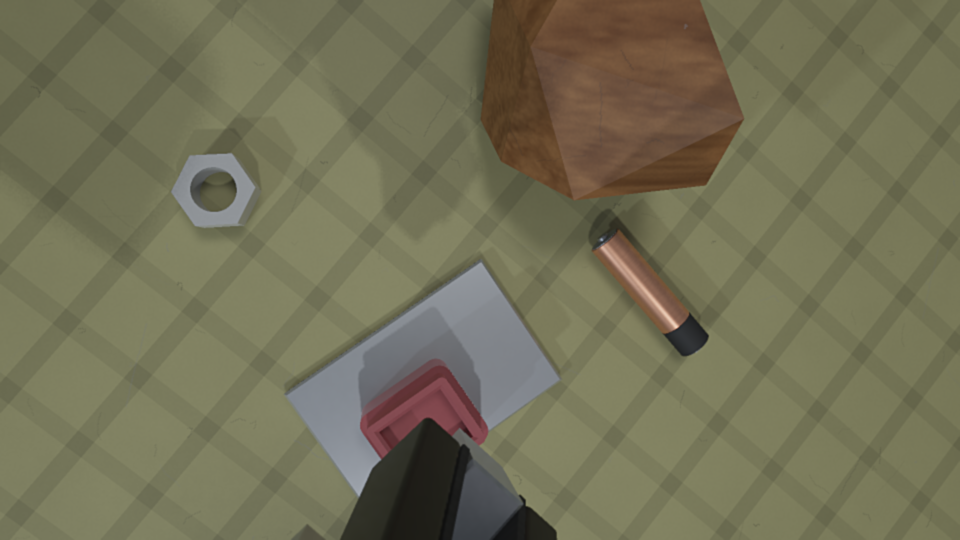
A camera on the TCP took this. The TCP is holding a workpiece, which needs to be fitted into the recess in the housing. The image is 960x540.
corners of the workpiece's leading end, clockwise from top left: [459, 431], [497, 466], [448, 520], [410, 486]
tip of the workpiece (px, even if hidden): [454, 476]
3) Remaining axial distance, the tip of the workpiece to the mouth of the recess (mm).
Hard to tell from nearly end-on: roughly 35 to 55 mm. A side view would settle it.
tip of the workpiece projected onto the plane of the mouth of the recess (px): [437, 424]
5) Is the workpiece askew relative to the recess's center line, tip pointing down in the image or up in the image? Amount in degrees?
down, 1°
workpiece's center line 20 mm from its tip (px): [464, 510]
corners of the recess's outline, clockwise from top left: [378, 433], [440, 389], [473, 437], [412, 481]
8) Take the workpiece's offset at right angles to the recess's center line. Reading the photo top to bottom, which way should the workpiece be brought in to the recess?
Toward the bottom
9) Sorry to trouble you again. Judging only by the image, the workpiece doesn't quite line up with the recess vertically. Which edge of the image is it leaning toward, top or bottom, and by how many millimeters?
Top, 2.7 mm
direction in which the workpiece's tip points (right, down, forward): [-0.13, 0.00, 0.99]
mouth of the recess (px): [426, 435]
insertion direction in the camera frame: [-0.14, -0.01, 0.99]
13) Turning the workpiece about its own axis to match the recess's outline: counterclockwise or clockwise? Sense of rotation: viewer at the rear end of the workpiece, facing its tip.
clockwise
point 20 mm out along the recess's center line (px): [431, 456]
